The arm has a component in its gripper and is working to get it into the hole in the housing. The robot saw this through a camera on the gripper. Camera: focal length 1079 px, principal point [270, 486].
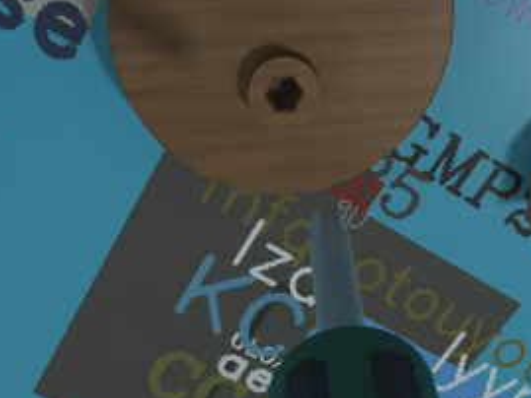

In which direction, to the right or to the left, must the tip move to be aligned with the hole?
left

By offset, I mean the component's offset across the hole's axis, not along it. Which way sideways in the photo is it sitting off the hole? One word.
right

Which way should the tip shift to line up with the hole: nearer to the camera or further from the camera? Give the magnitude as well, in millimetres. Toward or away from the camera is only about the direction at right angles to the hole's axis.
nearer, 5.5 mm

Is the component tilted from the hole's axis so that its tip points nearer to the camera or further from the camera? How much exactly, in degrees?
further, 5°

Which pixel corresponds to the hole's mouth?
[284, 94]

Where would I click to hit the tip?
[327, 223]

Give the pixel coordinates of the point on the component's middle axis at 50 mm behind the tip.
[346, 368]

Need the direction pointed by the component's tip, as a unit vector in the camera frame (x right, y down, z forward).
[0.00, -0.54, 0.84]

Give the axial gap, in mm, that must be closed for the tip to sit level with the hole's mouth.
46.4 mm

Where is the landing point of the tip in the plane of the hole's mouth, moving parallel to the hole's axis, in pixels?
[316, 121]
